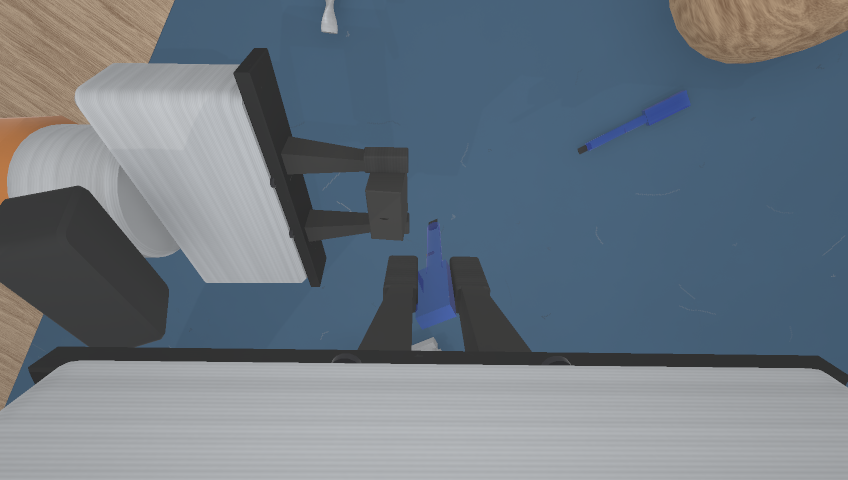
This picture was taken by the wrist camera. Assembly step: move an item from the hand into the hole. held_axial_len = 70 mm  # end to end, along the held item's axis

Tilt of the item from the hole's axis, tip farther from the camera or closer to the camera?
farther
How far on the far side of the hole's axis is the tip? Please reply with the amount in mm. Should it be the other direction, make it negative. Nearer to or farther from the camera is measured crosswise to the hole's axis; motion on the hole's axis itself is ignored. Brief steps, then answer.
Tip at (433, 221), hole at (384, 219)
Gap along the axis ≈ 10.3 mm
Pushed straight in, it lands at (434, 205)
Its miss has a component of 21.0 px closer to the camera
Scale that way ≈ 1.52 px/mm
Offset = 21.0 / 1.52 = 13.8 mm
So: -13.8
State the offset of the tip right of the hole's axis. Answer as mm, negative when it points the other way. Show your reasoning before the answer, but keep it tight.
Tip at (433, 221), hole at (384, 219)
Gap along the axis ≈ 10.3 mm
Pushed straight in, it lands at (434, 205)
Its miss has a component of 47.7 px right
Scale that way ≈ 2.1 px/mm
Offset = 47.7 / 2.1 = 22.7 mm
So: 22.7
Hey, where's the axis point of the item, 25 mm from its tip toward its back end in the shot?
(433, 245)
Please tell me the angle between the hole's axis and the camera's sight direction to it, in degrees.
45
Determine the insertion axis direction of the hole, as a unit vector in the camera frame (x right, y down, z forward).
[0.07, -0.73, 0.68]
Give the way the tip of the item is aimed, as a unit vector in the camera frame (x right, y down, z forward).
[0.01, -0.40, 0.92]
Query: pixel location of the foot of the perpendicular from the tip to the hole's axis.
(381, 234)
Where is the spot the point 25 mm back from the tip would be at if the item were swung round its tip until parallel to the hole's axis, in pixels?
(429, 265)
